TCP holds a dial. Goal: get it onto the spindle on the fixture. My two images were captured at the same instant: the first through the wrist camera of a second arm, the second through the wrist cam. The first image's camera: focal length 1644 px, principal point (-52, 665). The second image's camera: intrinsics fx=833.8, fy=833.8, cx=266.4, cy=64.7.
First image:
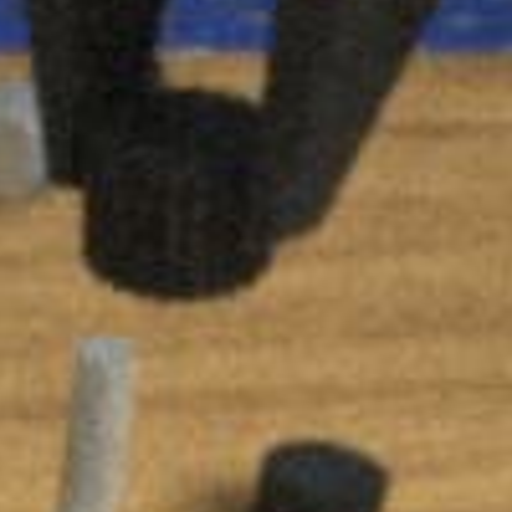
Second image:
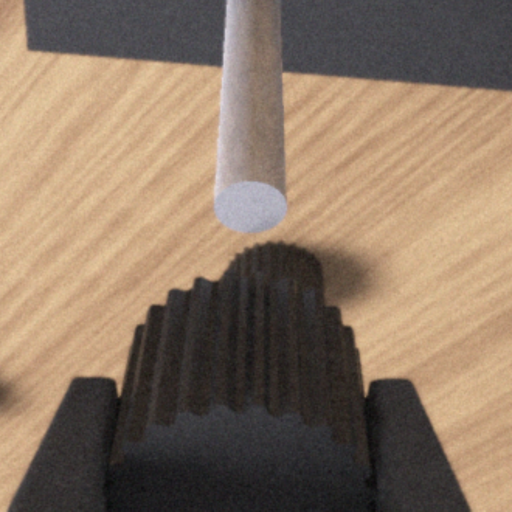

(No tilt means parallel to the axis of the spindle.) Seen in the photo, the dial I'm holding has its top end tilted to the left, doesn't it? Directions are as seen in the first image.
Yes
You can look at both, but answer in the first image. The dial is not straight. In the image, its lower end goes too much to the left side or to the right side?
right
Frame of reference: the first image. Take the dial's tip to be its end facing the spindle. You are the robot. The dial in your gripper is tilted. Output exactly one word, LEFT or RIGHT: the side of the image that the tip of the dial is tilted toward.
RIGHT
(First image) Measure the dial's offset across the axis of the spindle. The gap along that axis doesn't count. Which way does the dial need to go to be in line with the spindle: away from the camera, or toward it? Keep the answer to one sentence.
It needs to go toward the camera.
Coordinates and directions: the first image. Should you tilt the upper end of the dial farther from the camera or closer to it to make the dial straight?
farther
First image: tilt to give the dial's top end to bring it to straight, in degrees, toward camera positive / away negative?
-9°
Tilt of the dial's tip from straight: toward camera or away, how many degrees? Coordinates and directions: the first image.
Away, 9°
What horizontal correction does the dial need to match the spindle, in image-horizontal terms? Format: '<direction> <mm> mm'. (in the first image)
left 6.1 mm
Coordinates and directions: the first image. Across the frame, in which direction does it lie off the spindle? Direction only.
right
